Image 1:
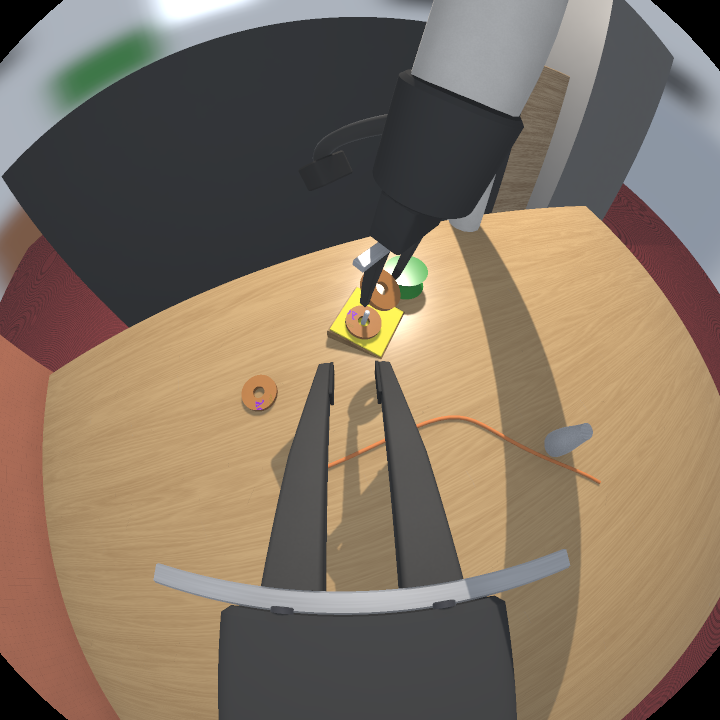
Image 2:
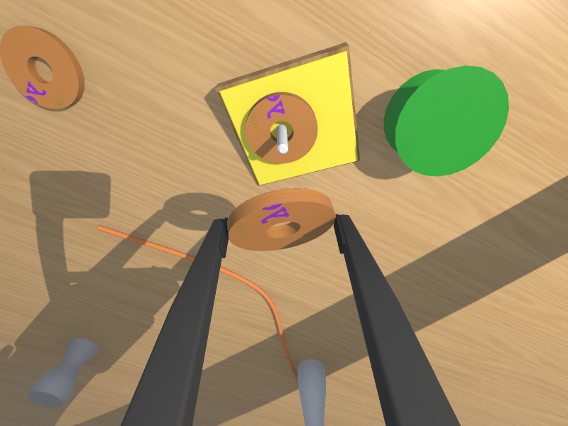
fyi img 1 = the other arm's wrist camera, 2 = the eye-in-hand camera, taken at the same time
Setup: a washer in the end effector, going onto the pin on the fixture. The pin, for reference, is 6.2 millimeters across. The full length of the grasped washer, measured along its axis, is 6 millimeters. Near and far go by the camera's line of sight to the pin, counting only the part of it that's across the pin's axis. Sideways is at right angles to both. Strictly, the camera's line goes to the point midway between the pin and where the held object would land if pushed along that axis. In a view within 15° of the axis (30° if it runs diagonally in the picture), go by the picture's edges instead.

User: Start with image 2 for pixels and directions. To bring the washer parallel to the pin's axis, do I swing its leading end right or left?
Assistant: right
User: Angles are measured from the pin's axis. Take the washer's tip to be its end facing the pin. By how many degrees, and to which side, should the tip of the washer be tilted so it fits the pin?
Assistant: 9° to the right
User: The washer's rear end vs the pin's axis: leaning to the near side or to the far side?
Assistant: far side
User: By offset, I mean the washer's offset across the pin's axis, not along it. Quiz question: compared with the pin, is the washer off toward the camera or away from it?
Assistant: Away from it
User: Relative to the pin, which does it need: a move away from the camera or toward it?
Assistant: toward
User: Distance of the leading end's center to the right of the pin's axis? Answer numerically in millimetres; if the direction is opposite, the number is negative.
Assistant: -2.4
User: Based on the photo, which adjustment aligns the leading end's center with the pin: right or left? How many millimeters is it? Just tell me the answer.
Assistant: right, 2.4 mm
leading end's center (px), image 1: (379, 290)
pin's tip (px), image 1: (367, 312)
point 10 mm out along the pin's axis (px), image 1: (369, 307)
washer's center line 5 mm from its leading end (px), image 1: (381, 288)
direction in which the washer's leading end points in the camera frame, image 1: [-0.50, 0.22, 0.84]
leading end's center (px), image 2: (280, 218)
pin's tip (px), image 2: (282, 150)
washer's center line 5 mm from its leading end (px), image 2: (282, 228)
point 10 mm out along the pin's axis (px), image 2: (283, 159)
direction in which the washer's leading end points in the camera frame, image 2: [-0.19, -0.87, 0.46]
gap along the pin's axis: 51.3 mm
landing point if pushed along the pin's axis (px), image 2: (278, 156)
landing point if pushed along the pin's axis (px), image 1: (368, 315)
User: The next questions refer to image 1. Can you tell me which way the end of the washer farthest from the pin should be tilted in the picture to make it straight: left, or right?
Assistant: Left
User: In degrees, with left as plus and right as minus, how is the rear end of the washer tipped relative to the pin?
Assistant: -21°
